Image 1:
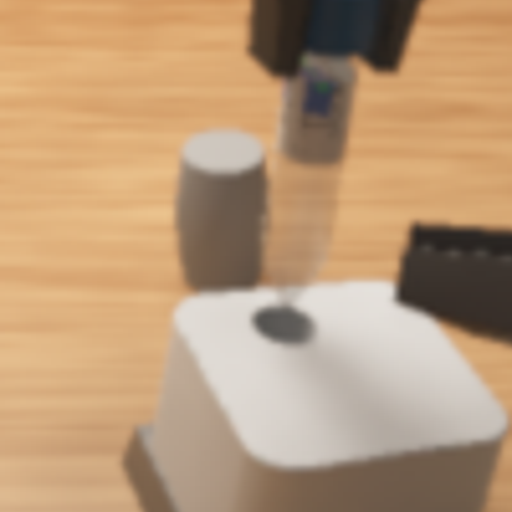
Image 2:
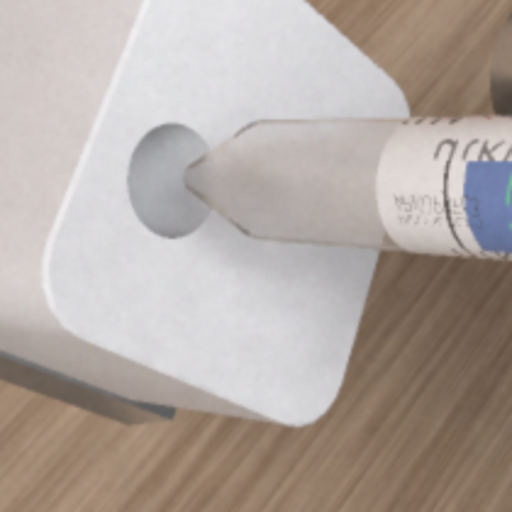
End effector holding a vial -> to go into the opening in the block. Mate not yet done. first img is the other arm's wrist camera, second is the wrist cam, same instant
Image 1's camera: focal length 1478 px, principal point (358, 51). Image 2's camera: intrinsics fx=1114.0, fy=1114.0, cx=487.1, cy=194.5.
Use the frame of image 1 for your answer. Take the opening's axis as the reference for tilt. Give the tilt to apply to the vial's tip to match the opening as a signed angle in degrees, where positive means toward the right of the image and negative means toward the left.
-3°
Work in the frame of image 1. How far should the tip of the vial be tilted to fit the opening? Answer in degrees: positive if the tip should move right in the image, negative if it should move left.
-3°
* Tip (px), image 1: (286, 302)
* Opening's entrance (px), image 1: (284, 324)
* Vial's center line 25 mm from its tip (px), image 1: (301, 204)
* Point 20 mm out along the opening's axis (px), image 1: (301, 249)
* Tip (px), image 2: (194, 177)
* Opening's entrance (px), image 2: (174, 180)
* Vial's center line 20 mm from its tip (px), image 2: (302, 181)
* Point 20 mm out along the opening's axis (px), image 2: (283, 180)
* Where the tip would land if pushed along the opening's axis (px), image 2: (167, 177)
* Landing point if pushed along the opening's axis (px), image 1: (282, 321)
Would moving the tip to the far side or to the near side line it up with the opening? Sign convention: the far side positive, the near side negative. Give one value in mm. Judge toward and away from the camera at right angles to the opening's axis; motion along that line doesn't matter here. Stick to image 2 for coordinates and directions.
1
